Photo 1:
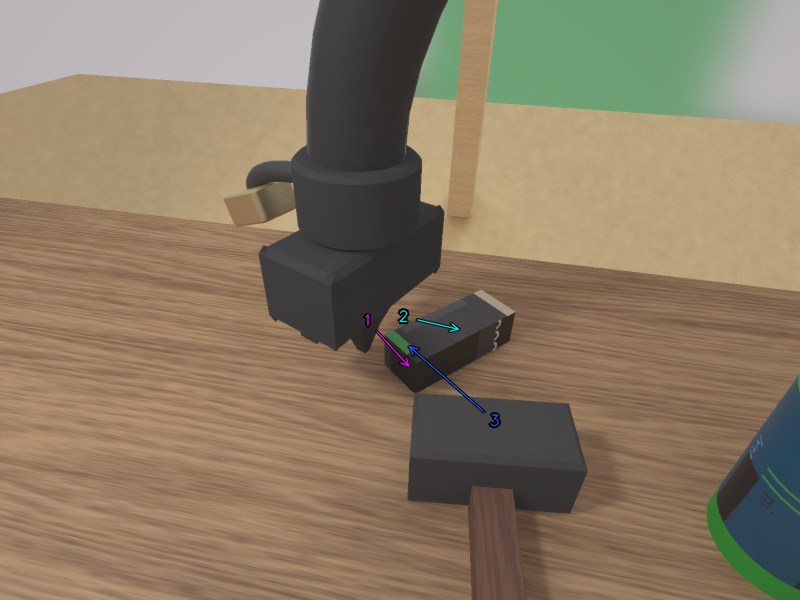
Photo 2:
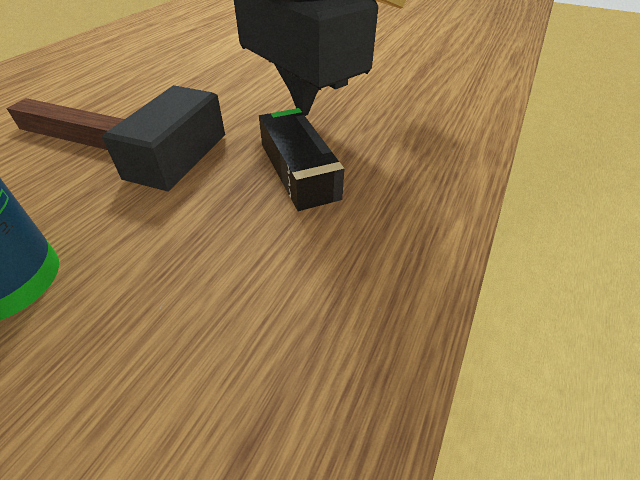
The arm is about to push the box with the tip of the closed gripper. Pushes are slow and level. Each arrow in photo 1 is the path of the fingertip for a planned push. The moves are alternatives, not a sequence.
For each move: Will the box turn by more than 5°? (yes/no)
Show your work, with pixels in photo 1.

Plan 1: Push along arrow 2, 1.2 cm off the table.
Center of mass: (450, 337)
Path: (417, 319) to (458, 329)
Looking along the push, its line passes 1.6 cm left of the center of mass.
Pushing on the left turns it clockwise.
Answer: yes

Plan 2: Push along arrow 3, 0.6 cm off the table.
Center of mass: (450, 337)
Path: (483, 411) to (409, 346)
Looking along the push, its line passes 2.6 cm left of the center of mass.
Pushing on the left turns it clockwise.
Answer: yes
